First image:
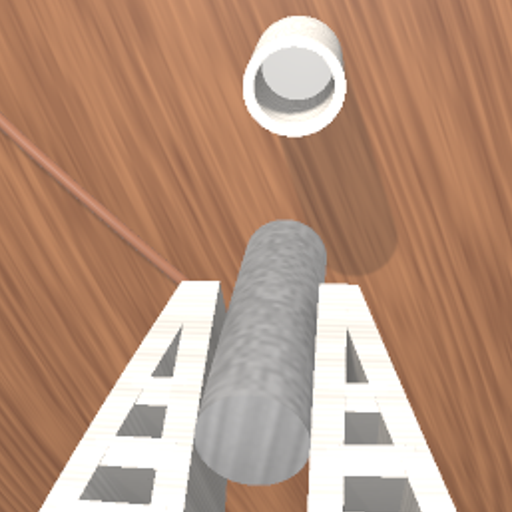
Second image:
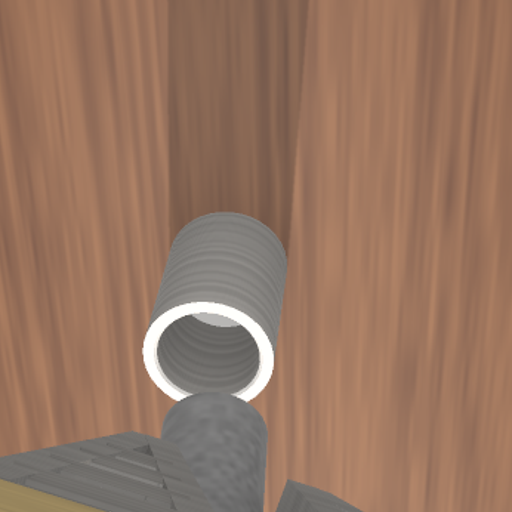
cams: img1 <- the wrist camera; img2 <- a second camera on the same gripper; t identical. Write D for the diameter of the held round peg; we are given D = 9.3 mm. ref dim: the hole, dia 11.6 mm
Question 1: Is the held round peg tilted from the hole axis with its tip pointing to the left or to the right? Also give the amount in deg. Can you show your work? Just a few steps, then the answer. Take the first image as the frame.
Tip at (286, 257)
30 mm back along its center line: (254, 424)
If it were straight, that would be at (274, 426)
The difference has a component of 19.6 px to the left
At about 12.38 px/mm, that's 19.6 / 12.38 = 1.6 mm
Its rear end leans asin(1.6 / 30) = 3° that way, so its tip points to the right
Answer: 3° right
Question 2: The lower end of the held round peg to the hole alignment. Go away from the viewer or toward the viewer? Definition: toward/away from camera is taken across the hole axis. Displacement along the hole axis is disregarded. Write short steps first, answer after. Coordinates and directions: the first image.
The first image: tip at (286, 257), hole at (294, 87)
The second image: tip at (214, 433), hole at (207, 357)
Let g be the gap along the axis, d the offset away from the first image's camera, and s the offset to the right in the first image
s ≈ 1.4 mm
In the first image it looks 19.1 mm out along the axis: 0.25 g + 0.97 d - 0.03 s = 19.1
In the second image it looks 6.4 mm out along the axis: 0.59 g - 0.78 d - 0.21 s = 6.4
Solving: g = 27.9 mm, d = 12.5 mm
Answer: toward
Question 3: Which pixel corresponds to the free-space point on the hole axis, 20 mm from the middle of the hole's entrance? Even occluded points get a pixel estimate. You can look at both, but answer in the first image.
(287, 129)
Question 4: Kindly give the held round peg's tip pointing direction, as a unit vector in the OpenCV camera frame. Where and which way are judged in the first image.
[-0.06, -0.49, 0.87]
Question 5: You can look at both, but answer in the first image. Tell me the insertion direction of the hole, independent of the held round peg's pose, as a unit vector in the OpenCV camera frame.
[-0.12, -0.50, 0.86]
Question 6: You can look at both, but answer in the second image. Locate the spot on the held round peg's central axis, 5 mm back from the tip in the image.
(210, 471)
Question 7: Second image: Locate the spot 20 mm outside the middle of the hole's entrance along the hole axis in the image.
(182, 473)
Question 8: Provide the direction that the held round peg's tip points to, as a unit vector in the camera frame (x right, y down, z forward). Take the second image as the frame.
[0.13, -0.60, 0.79]
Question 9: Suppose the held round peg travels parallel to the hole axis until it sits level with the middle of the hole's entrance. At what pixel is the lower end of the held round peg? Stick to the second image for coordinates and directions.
(246, 267)
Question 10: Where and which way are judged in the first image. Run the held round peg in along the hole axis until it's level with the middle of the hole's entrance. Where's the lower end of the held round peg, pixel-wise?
(293, 170)
